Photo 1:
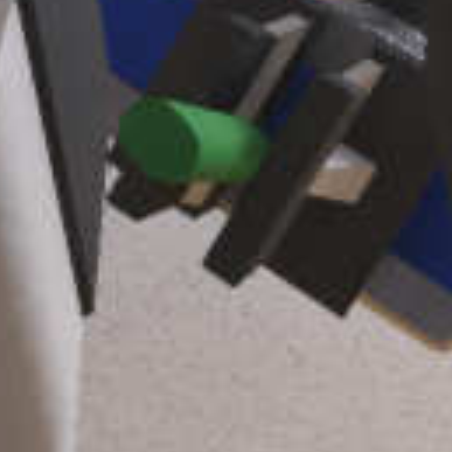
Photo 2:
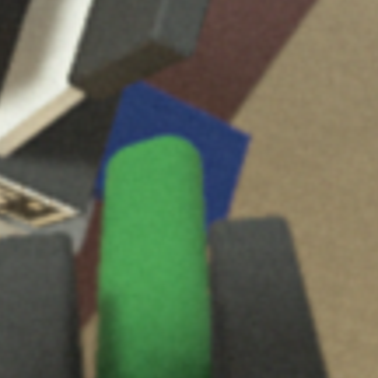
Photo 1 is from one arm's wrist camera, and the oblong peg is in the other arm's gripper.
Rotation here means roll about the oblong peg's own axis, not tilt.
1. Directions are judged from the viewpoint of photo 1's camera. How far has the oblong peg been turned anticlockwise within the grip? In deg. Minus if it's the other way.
-15

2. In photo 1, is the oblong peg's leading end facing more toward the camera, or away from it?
toward

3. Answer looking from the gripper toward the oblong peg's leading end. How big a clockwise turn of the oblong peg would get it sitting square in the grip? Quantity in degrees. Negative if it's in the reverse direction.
15

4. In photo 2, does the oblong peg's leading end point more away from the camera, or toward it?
away

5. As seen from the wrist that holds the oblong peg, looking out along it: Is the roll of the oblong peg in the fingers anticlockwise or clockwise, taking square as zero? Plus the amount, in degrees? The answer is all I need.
anticlockwise, 15°
